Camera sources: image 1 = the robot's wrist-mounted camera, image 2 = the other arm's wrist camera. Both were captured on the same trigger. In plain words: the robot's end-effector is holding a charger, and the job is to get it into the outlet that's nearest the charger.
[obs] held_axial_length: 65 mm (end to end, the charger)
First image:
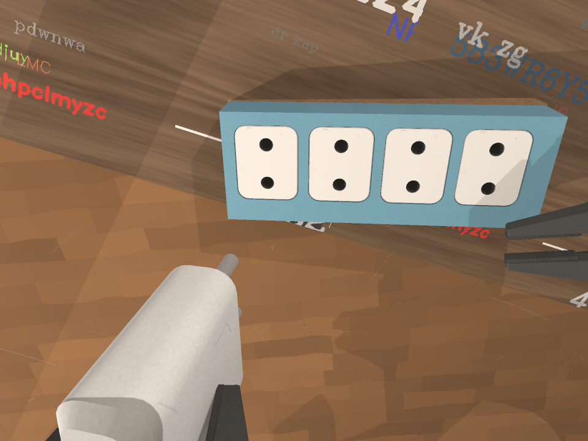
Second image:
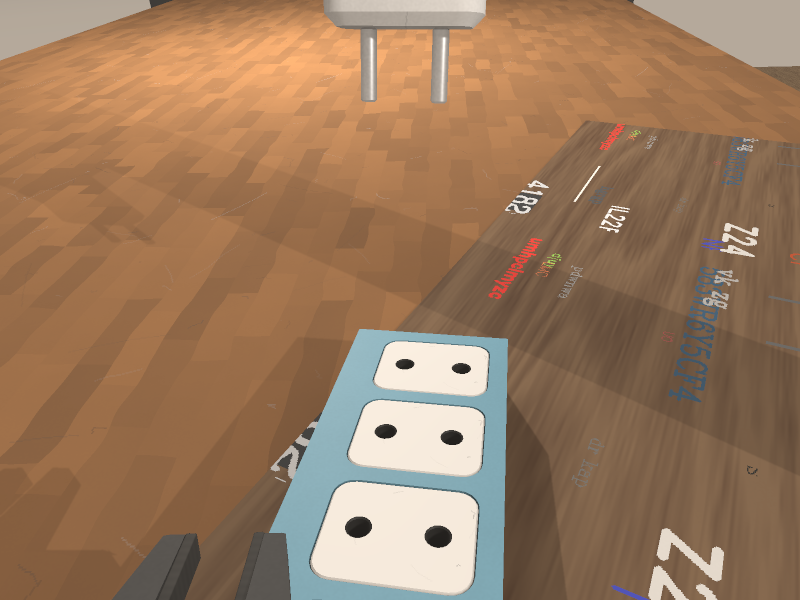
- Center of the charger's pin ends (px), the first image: (233, 285)
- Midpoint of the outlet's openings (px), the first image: (266, 164)
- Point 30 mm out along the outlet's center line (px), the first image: (257, 189)
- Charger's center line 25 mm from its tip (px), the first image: (201, 341)
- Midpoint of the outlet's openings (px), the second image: (432, 366)
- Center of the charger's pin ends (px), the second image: (403, 102)
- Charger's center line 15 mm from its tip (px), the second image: (404, 41)
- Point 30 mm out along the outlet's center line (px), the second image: (433, 286)
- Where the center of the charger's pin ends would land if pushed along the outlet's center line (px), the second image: (408, 365)
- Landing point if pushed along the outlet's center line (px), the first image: (268, 180)
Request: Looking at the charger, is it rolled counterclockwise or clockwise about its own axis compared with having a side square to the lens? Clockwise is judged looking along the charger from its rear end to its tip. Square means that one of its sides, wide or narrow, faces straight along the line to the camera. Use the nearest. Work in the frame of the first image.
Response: Counterclockwise
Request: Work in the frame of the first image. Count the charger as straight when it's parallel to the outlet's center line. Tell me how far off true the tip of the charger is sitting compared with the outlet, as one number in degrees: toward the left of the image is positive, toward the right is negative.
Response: -8°
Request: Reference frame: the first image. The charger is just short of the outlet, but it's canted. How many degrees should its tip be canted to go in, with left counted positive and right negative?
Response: +8°
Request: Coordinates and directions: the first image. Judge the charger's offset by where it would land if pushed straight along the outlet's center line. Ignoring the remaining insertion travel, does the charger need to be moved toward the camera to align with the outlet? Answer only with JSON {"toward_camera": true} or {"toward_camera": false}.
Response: {"toward_camera": true}
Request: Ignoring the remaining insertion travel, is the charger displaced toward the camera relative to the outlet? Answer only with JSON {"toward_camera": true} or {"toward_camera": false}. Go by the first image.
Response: {"toward_camera": false}
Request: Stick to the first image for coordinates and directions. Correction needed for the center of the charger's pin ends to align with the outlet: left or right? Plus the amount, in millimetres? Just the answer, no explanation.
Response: 3 mm left
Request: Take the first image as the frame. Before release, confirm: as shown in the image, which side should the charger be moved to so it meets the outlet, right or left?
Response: Left
